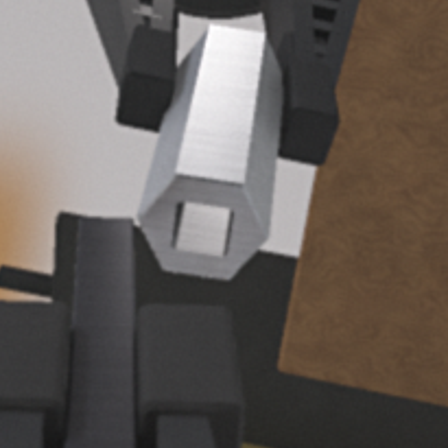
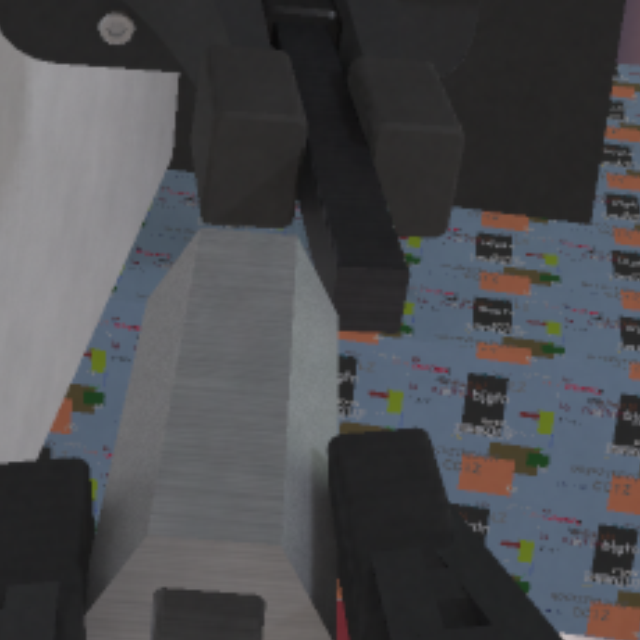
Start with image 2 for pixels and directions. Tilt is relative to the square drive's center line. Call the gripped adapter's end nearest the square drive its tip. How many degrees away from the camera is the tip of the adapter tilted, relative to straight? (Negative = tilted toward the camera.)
7°

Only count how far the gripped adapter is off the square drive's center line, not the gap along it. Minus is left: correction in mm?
10.5 mm

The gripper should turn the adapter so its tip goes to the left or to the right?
So the tip goes to the left.

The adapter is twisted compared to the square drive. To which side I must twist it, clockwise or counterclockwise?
Clockwise

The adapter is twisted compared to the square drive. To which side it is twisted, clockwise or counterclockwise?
Counterclockwise

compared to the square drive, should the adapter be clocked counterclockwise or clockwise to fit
clockwise

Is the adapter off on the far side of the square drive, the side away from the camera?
No
